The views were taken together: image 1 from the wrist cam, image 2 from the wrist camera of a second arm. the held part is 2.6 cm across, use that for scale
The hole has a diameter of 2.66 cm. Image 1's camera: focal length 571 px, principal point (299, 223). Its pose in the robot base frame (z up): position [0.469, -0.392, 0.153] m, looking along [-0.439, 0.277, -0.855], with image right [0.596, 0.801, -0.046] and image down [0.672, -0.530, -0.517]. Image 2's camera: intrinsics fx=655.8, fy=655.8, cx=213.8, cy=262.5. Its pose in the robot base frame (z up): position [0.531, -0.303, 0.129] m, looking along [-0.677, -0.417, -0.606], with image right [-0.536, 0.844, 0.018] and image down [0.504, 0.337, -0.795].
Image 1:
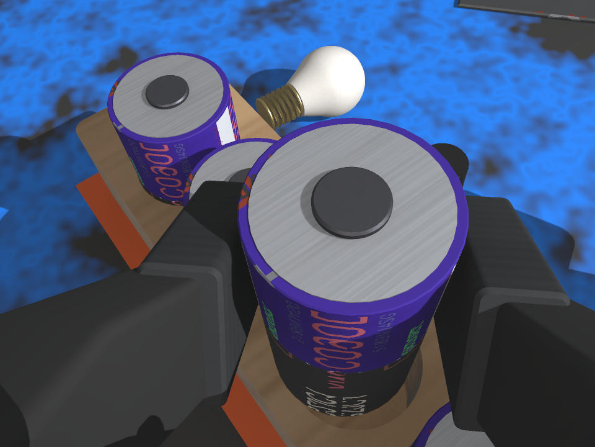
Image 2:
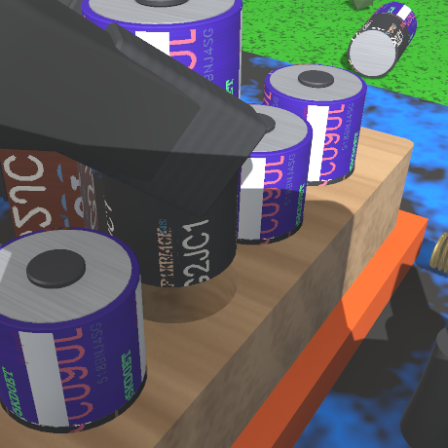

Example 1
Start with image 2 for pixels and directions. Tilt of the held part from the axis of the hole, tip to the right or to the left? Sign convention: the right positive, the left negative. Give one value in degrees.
1

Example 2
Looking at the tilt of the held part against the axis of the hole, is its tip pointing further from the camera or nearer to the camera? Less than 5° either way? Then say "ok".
ok

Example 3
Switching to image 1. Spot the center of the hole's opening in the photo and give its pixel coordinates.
(354, 359)

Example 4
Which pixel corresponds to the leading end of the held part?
(342, 345)

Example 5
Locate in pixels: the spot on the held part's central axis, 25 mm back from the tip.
(345, 292)

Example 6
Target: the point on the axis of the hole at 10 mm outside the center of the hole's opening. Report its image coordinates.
(356, 342)

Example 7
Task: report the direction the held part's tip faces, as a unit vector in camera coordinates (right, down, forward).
[0.05, 0.50, 0.86]

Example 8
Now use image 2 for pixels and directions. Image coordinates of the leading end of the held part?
(173, 248)

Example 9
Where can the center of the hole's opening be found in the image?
(174, 280)

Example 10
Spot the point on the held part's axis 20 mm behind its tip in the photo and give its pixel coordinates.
(169, 163)

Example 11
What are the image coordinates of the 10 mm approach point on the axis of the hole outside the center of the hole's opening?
(173, 242)

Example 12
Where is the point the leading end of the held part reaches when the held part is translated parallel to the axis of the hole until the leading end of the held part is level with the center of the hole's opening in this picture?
(174, 273)

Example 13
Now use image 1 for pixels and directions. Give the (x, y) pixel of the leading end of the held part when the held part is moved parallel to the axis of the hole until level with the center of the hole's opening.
(341, 356)

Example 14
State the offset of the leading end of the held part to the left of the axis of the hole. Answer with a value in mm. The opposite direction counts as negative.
3

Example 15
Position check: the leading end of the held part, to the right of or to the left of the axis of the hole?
Left
